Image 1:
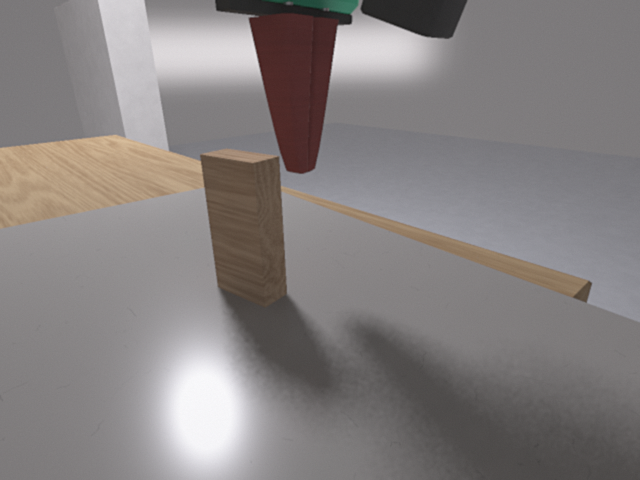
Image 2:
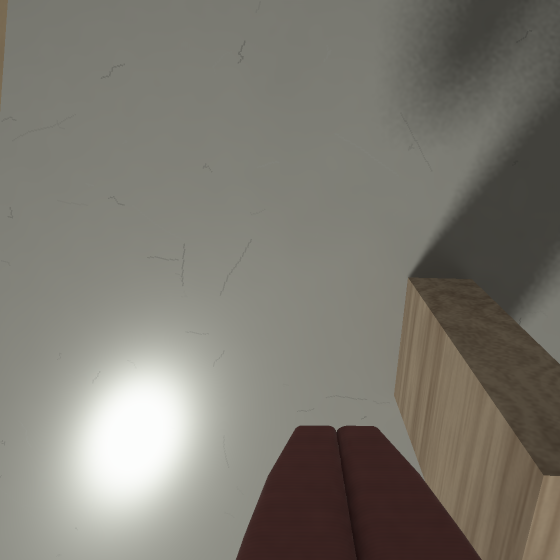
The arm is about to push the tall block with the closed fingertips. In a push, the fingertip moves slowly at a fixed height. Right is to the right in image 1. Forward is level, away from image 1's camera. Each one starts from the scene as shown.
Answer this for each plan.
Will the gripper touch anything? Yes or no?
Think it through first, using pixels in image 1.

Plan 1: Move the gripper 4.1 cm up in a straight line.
Path of the gripper's tip: (300, 171) to (298, 106)
Height above the table: 7.5 cm to 11.7 cm
Nothing is in the way.
Answer: No

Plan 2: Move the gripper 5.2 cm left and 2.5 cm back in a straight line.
Path of the gripper's tip: (300, 171) to (213, 183)
Height above the table: 7.5 cm to 7.5 cm
After 1.9 cm, a finger hits the tall block at (250, 152).
Answer: Yes
